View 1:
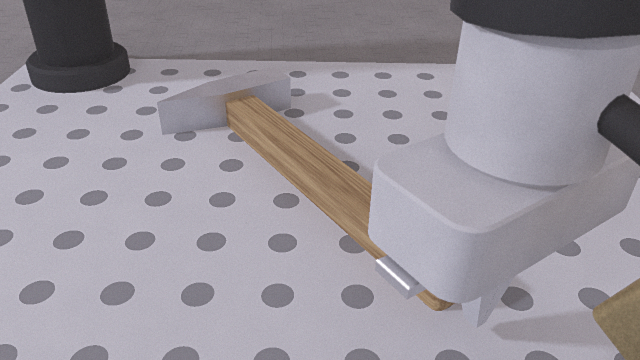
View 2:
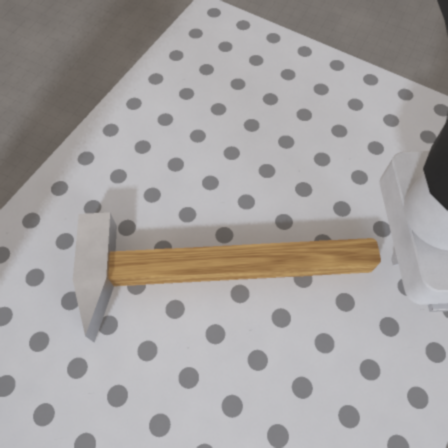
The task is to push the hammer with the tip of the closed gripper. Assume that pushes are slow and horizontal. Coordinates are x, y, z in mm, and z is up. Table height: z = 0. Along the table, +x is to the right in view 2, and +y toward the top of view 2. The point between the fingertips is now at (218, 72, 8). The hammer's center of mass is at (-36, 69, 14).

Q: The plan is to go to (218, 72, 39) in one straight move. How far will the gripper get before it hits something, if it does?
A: All the way
